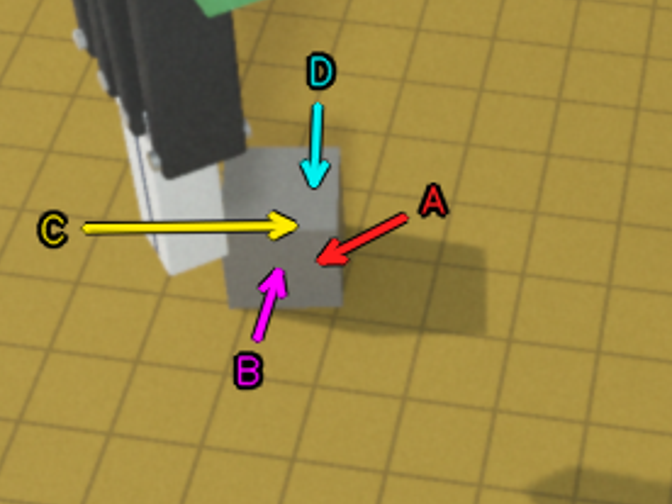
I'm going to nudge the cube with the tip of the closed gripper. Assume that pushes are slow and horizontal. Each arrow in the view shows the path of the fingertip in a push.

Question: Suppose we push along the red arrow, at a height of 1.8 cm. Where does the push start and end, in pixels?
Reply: From (403, 217) to (322, 260)

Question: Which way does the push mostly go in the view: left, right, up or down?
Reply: left

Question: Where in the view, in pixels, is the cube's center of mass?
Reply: (284, 227)

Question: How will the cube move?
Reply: It slides, and turns clockwise by about 30° (seen from above).
